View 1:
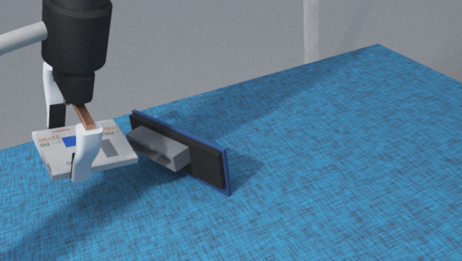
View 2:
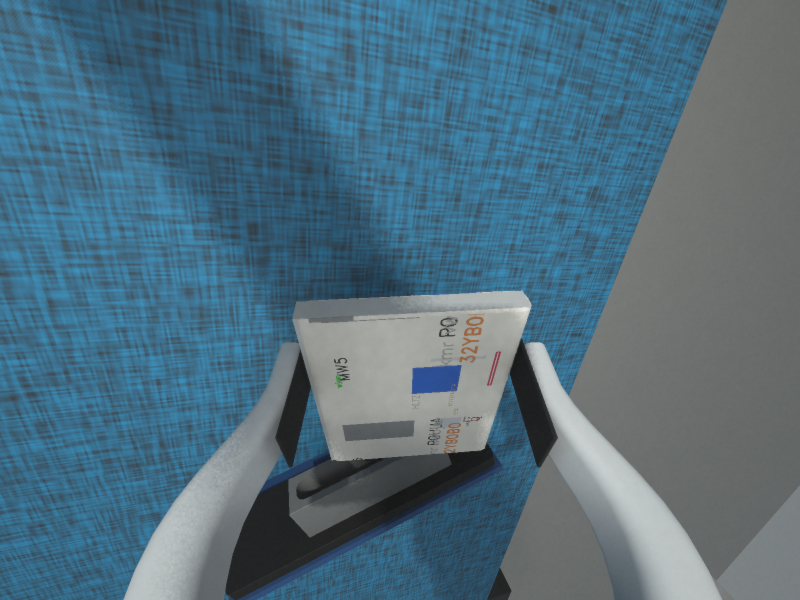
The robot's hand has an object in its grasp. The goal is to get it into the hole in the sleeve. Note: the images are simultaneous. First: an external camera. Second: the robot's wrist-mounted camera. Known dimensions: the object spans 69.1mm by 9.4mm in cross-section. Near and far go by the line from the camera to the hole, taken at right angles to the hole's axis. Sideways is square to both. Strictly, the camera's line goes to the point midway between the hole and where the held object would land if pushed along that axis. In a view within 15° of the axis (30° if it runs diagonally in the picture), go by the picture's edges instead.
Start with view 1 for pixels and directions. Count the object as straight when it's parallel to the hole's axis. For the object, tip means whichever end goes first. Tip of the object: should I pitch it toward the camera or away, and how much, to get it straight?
Away, 3.0°
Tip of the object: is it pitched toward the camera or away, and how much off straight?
Toward, 3.0°
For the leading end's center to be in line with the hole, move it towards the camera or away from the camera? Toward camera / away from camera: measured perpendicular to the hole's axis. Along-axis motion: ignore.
towards
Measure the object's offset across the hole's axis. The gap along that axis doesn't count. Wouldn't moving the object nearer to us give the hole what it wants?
Yes
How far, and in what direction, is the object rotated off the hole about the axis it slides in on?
15.3 degrees clockwise
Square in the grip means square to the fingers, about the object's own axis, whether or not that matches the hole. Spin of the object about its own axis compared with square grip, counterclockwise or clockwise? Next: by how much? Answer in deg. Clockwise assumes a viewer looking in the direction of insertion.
4.3° counterclockwise
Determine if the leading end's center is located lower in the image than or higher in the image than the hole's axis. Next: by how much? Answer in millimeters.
25.6 mm higher
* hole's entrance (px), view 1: (149,152)
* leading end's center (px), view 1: (124,139)
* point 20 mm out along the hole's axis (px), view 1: (135,161)
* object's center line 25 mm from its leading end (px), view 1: (102,144)
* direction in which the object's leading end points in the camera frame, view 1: [0.82, -0.17, 0.55]
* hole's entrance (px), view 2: (363,459)
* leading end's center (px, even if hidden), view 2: (409,446)
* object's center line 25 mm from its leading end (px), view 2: (410,416)
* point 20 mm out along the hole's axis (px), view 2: (348,434)
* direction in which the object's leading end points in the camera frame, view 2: [0.00, 0.76, 0.65]
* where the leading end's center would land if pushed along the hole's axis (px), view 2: (416,461)
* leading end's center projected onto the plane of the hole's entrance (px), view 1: (133,134)
